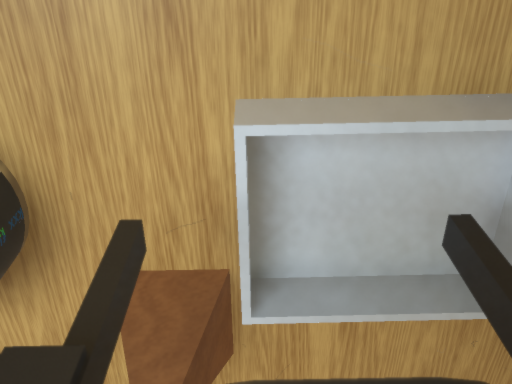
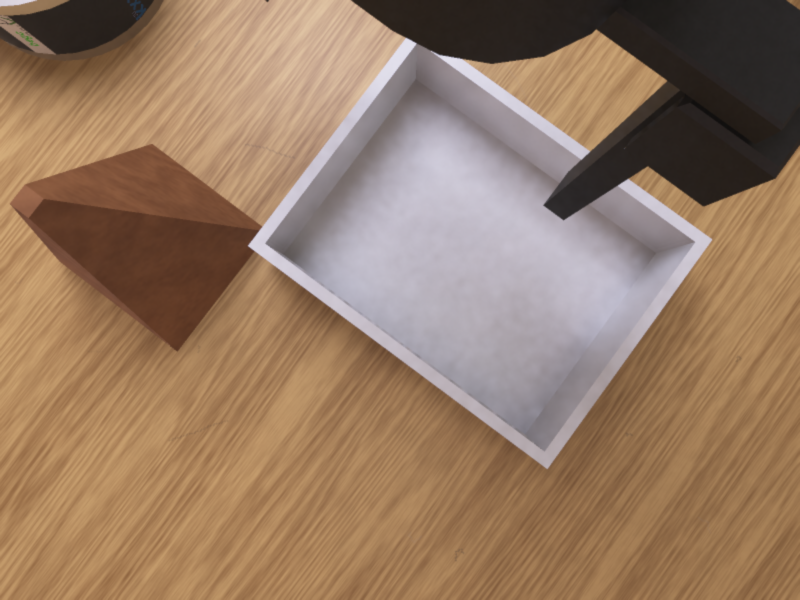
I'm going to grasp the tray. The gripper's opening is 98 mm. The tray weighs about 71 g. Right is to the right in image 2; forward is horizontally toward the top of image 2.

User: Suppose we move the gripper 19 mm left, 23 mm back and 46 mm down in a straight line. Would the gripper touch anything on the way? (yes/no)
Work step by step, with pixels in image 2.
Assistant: Path of the gripper's tip: [416, 88] to [361, 203]
Height above the table: 55 mm to 9 mm
Nothing is in the way.
Answer: no
